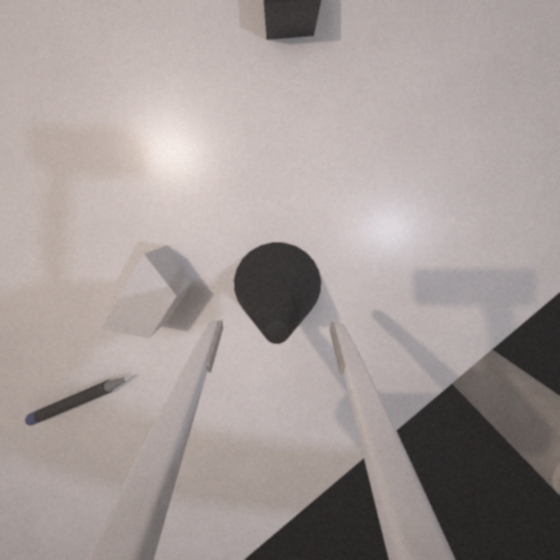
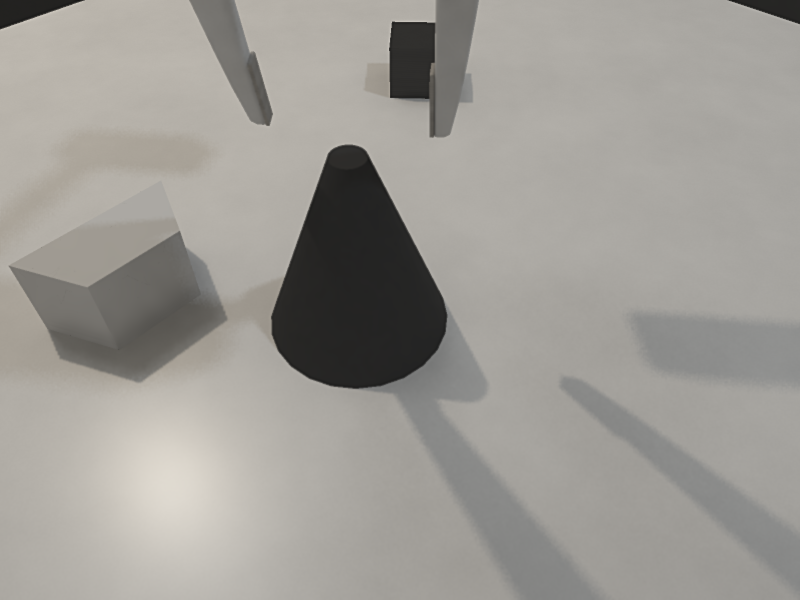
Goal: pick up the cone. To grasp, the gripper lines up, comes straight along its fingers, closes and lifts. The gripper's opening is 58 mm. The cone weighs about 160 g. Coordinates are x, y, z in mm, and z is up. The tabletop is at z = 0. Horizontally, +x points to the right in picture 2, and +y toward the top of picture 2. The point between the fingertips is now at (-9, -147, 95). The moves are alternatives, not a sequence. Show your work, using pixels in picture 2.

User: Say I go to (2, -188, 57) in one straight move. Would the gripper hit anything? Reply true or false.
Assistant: Path of the gripper's tip: (350, 125) to (380, 281)
Height above the table: 95 mm to 57 mm
Nothing is in the way.
Answer: false

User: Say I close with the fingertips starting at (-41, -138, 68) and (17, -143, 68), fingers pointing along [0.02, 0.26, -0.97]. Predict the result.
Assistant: Open fingertips: (275, 170) and (420, 178)
Their height above the table: 68 mm
Way in: clear.
The fingers overlap it by 21 mm from their tips.
They only catch its edge, so the first finger pushes it aside.
Answer: A finger catches its edge, and pushes it aside.
